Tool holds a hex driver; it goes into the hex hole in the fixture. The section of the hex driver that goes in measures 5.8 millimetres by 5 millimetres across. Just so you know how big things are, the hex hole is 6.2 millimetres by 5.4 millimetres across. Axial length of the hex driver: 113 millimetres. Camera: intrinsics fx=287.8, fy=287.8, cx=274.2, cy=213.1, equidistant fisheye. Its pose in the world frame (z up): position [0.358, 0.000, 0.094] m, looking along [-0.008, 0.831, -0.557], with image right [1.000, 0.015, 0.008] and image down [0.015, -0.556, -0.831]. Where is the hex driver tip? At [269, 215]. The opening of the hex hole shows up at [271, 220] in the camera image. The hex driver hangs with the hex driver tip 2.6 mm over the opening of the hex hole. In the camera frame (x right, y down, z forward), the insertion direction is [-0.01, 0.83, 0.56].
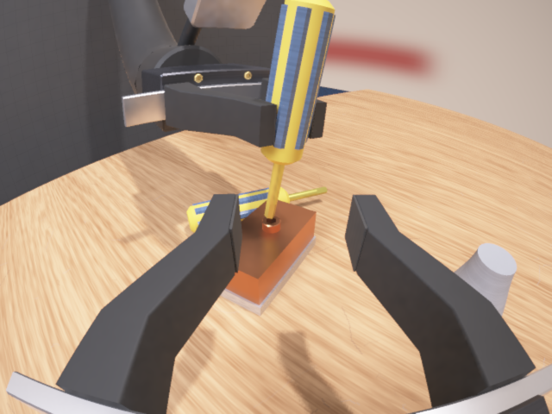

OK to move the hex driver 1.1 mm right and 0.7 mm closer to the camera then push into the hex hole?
No. Swing the hex driver's tail end 8 degrees left and 5 degrees farther from the camera, pivoting on its bottom. Roll it 24 degrees counterclockwise, as seen from its tail end. Then make that move, and slide it straight in.
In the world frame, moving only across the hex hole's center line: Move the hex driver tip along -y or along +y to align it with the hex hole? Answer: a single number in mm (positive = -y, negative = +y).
0.7
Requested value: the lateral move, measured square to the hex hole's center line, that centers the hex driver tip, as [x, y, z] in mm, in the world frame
[1.1, -0.7, 0.0]
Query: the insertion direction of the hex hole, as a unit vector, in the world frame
[0.00, 0.00, -1.00]
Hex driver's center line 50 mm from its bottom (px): [285, 133]
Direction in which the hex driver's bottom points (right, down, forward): [-0.16, 0.77, 0.62]
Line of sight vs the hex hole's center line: 55 degrees
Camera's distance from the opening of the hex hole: 16.2 cm
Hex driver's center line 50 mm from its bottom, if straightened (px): [269, 129]
